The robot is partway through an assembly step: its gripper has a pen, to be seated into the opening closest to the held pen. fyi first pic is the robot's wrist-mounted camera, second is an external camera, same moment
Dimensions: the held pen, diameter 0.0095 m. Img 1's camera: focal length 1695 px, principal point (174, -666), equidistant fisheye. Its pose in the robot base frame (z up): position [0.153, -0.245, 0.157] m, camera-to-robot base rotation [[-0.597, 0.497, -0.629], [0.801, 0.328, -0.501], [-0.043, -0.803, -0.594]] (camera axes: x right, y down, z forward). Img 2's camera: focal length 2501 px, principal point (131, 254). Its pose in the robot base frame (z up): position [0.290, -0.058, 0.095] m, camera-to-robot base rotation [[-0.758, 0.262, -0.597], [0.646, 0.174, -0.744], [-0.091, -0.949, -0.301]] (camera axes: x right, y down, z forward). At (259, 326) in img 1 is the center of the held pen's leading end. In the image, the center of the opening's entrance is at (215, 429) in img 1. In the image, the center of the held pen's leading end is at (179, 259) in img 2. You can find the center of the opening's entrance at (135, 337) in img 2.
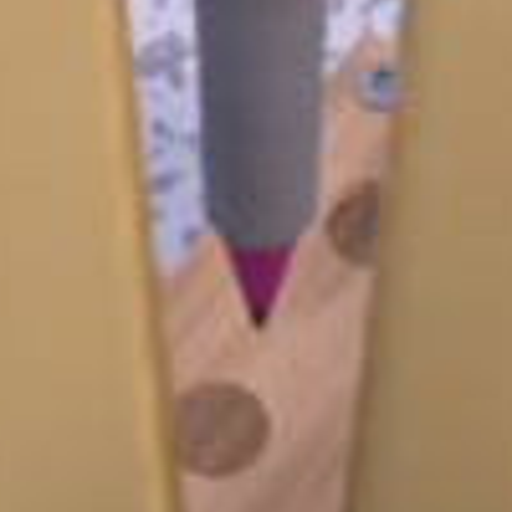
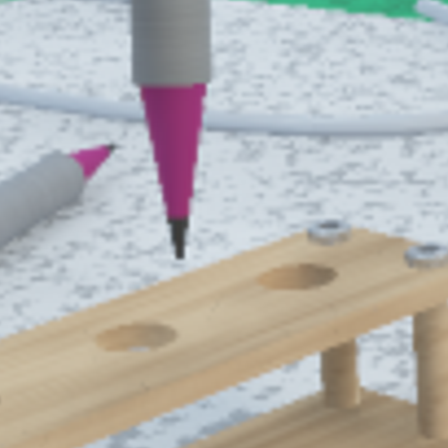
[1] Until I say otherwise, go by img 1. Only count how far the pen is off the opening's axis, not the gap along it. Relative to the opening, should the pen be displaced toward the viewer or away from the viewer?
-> Toward the viewer
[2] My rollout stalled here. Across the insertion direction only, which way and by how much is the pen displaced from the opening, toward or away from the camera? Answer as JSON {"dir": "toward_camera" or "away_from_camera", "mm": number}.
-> {"dir": "away_from_camera", "mm": 8.1}
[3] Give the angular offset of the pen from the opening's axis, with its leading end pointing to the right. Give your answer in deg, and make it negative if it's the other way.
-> -1
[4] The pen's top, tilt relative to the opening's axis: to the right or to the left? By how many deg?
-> Right, 1 degree
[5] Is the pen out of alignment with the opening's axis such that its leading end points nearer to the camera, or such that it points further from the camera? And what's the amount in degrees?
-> Nearer, 10 degrees
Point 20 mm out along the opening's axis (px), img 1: (210, 364)
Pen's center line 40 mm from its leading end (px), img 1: (261, 64)
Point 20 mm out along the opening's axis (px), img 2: (120, 174)
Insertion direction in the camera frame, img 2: [0.09, 0.95, 0.30]
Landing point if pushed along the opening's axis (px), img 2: (184, 313)
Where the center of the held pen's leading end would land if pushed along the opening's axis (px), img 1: (259, 349)
